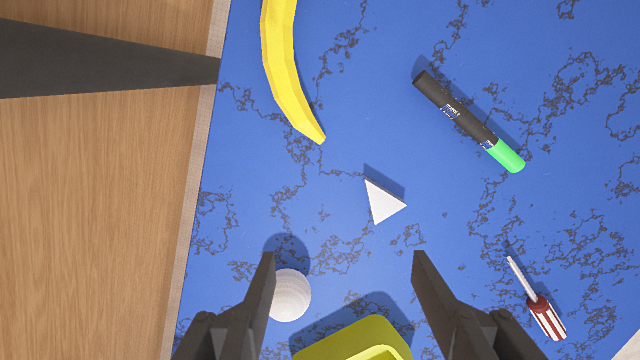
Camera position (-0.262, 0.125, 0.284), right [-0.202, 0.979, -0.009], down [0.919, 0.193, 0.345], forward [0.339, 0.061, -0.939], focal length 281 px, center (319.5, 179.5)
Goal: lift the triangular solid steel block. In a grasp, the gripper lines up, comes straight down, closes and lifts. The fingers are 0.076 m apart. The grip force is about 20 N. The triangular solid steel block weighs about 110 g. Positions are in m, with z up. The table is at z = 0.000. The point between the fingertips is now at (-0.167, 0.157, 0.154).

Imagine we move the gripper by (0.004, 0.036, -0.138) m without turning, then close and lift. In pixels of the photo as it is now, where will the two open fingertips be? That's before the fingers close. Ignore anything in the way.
(330, 192) and (404, 191)

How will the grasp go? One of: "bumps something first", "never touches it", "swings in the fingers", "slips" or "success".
never touches it

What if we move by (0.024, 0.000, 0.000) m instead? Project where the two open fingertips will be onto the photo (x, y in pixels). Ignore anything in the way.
(269, 300) and (399, 299)

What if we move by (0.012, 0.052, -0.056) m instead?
(351, 246) and (450, 245)
